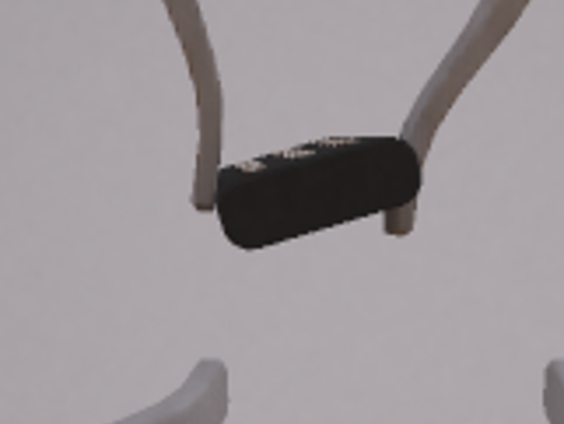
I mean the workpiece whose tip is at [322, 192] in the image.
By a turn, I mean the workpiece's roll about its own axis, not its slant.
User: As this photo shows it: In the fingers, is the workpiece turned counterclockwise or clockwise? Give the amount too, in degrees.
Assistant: 24° counterclockwise
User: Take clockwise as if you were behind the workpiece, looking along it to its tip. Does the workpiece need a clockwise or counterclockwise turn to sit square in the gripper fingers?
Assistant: counterclockwise
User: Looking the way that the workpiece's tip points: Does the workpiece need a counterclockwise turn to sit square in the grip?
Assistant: yes
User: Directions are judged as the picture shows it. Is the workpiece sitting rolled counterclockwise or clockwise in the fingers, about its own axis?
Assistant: counterclockwise
